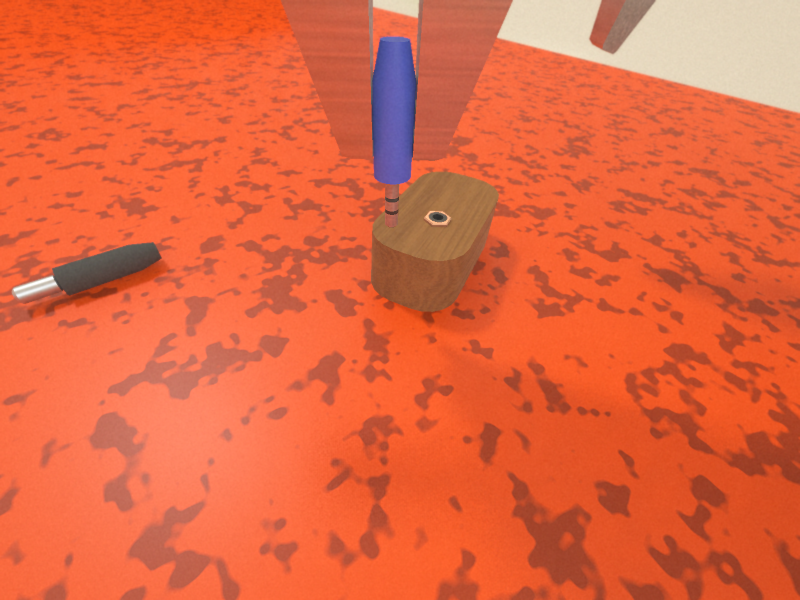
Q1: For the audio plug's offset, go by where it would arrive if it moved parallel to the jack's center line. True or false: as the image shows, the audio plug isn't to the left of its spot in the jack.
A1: False
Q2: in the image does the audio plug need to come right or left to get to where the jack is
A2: right
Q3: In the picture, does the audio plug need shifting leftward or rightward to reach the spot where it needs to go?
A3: It needs shifting rightward.
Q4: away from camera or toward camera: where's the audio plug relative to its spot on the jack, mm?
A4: toward camera, 24.3 mm
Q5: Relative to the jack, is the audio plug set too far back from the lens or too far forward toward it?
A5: Too far forward toward the lens, 24.3 mm.
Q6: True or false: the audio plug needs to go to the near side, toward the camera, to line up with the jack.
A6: False
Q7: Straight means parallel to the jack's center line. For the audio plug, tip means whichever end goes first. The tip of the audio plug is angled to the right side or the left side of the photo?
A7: It is angled to the right side.
